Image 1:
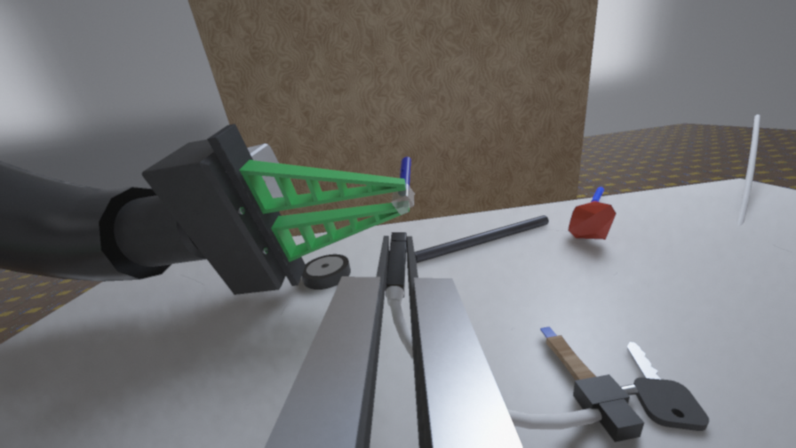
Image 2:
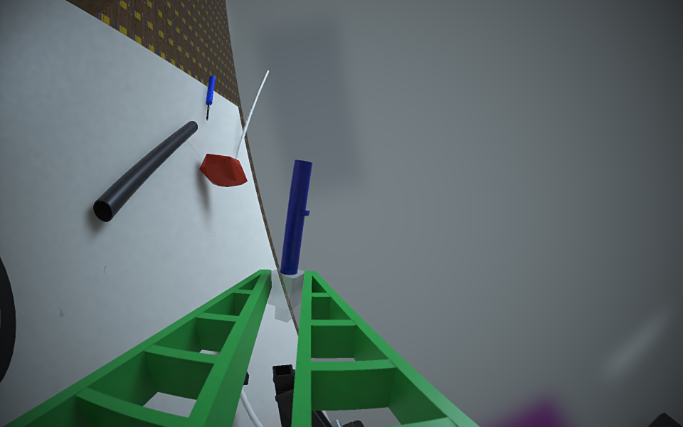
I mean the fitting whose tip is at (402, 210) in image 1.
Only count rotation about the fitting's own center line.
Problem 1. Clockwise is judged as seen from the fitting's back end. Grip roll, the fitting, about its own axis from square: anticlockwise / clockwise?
Clockwise
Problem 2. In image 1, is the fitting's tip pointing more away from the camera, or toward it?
Toward
